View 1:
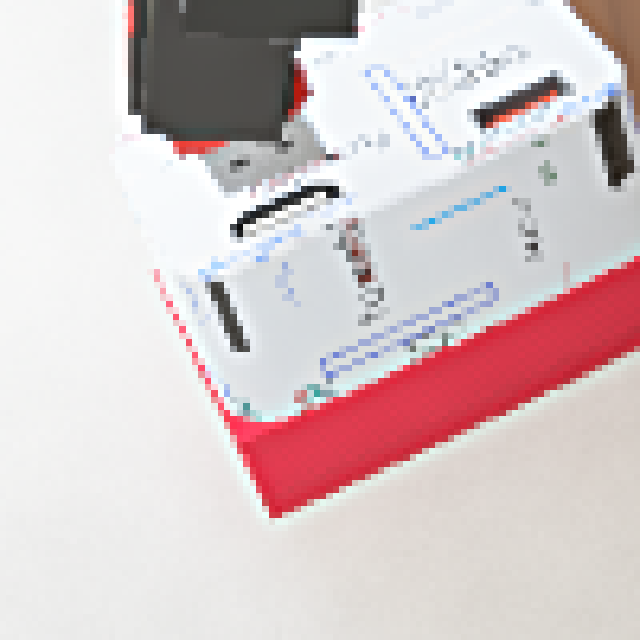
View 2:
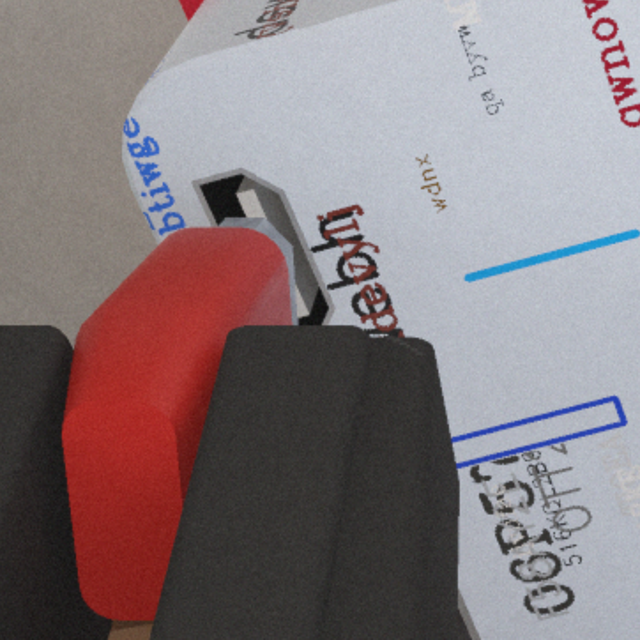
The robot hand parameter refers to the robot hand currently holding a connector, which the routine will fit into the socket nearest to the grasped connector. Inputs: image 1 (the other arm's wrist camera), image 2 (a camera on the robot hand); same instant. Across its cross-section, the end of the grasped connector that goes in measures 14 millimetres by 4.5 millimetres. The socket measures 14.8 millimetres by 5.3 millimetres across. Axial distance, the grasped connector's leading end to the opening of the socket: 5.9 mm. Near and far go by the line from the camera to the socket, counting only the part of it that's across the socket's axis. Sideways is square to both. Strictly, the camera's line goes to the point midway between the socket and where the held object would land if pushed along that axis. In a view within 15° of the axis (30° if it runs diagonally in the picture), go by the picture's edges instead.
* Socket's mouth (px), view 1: [283, 208]
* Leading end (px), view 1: [274, 167]
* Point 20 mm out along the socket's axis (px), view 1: [237, 83]
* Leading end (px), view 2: [266, 309]
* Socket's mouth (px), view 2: [271, 260]
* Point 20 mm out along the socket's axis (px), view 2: [208, 417]
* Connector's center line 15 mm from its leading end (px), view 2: [203, 401]
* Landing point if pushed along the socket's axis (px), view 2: [282, 268]
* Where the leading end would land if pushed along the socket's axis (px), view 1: [288, 203]
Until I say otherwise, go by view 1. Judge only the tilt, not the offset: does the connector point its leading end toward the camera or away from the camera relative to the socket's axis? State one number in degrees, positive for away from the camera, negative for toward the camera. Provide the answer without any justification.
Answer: +1
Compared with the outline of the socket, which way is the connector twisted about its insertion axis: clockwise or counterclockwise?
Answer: It's twisted clockwise.
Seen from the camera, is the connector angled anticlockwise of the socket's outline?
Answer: No
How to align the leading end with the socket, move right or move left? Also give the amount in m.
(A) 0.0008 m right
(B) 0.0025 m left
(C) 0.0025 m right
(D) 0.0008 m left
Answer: D
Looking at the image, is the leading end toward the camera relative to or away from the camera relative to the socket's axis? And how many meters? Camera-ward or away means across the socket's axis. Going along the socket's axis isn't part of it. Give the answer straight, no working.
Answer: 0.0006 m away
